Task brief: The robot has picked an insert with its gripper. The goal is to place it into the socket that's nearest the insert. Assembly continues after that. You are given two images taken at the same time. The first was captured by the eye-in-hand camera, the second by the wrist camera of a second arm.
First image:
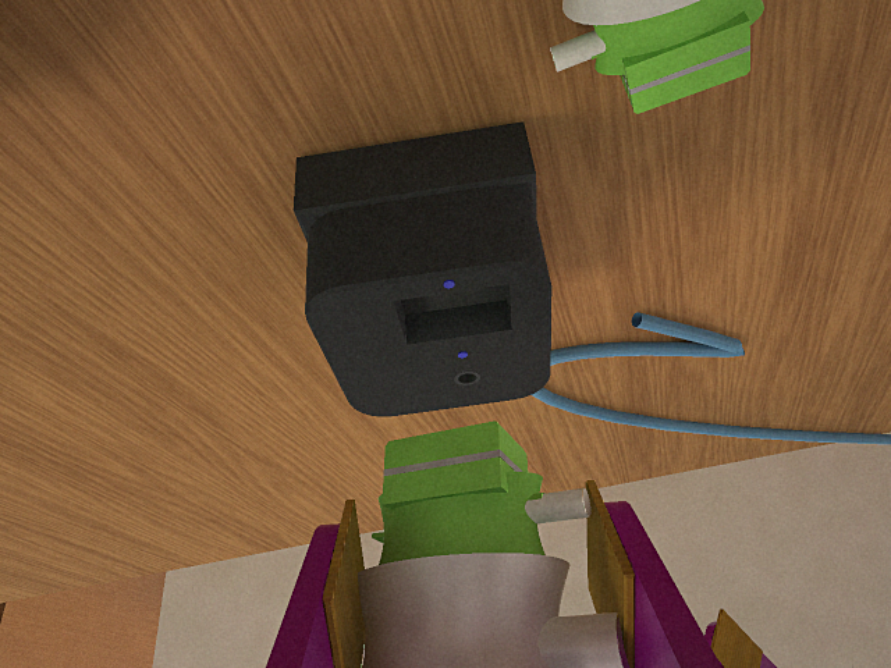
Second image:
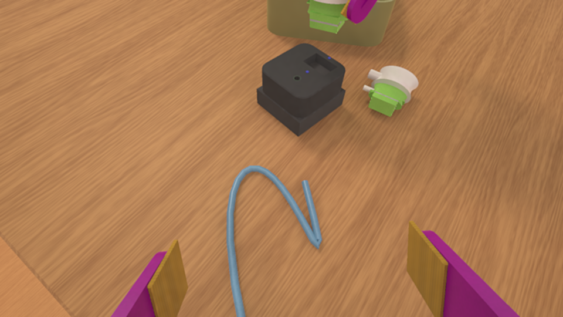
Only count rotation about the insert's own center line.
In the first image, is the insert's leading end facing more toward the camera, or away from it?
away
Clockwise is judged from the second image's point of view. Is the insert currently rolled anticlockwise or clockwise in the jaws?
anticlockwise
